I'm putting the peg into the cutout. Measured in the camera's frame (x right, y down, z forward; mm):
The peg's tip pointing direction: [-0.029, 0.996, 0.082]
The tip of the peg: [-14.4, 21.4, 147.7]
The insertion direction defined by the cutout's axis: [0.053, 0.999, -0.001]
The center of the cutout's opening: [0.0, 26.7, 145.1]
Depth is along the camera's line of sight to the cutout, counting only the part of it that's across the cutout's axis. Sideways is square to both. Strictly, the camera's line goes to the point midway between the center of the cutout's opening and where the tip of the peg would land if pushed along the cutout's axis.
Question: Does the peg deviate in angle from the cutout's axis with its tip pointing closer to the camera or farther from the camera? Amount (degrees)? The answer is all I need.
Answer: Farther, 5°
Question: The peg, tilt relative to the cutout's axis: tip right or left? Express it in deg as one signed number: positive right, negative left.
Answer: -4
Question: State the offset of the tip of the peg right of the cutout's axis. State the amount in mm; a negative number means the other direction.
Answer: -13.9
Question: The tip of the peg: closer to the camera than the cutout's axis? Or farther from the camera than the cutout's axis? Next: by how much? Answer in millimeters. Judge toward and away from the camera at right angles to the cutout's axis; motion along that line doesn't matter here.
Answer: Farther, 3.3 mm
